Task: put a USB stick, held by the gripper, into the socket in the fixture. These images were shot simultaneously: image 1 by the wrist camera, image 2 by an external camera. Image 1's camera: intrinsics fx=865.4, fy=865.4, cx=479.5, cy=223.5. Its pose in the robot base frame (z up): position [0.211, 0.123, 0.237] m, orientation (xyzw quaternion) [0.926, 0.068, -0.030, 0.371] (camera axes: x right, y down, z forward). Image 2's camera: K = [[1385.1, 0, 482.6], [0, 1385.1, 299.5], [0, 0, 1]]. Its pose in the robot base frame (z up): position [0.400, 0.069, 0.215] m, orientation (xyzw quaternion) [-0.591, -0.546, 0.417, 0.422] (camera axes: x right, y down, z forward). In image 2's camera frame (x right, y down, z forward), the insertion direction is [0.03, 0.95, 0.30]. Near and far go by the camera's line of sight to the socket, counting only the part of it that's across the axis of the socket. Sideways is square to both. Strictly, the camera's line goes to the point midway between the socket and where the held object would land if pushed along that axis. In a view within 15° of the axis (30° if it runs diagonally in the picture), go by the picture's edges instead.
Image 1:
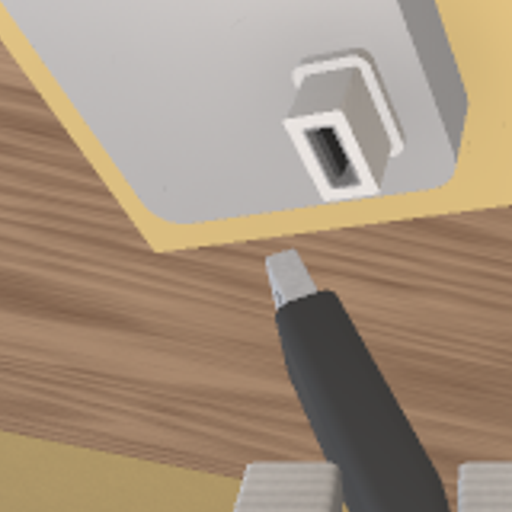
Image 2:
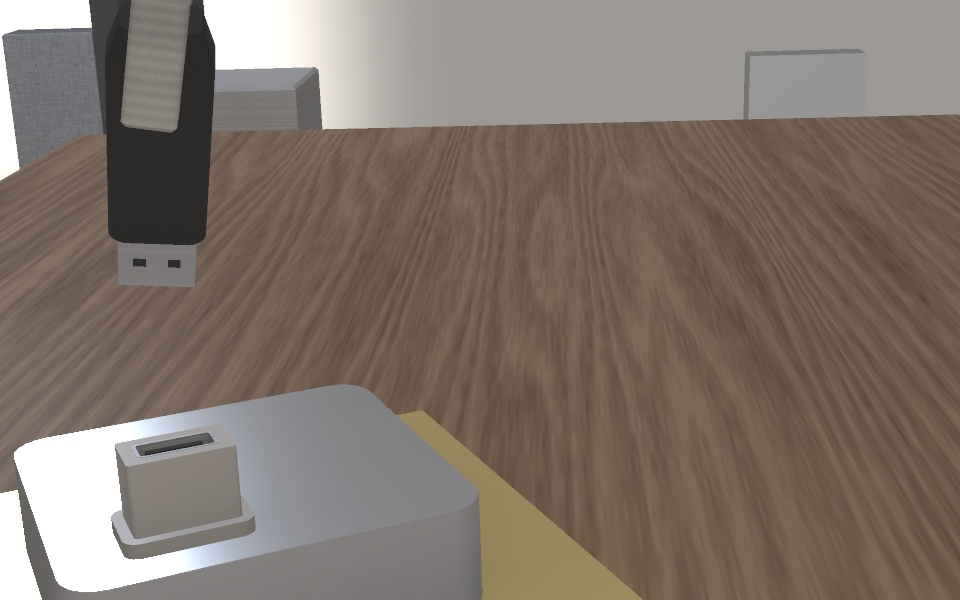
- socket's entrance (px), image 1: (332, 157)
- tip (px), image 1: (286, 284)
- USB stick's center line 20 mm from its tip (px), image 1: (330, 372)
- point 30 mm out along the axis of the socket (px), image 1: (284, 287)
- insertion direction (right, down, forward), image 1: [0.11, -0.68, 0.72]
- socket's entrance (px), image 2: (175, 444)
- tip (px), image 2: (156, 276)
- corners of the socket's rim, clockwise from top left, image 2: (134, 446), (208, 432), (215, 442), (140, 457)
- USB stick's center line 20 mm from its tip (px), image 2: (158, 188)
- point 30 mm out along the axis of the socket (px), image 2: (156, 271)
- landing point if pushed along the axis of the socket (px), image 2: (174, 444)
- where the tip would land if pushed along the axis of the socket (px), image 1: (332, 158)
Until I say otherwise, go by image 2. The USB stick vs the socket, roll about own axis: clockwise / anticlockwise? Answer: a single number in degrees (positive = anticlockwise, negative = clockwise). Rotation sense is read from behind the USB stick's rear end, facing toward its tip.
-15
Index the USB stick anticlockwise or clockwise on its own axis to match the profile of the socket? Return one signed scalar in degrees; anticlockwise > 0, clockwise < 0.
15
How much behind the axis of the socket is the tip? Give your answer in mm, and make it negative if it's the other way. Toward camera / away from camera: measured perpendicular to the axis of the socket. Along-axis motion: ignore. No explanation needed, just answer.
0
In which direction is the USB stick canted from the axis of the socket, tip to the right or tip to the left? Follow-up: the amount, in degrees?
left, 5°
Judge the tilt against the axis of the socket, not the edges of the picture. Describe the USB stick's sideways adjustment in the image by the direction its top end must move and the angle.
Left, 5°
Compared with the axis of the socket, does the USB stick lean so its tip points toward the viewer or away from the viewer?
away
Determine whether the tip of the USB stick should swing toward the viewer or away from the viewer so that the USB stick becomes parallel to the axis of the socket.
toward
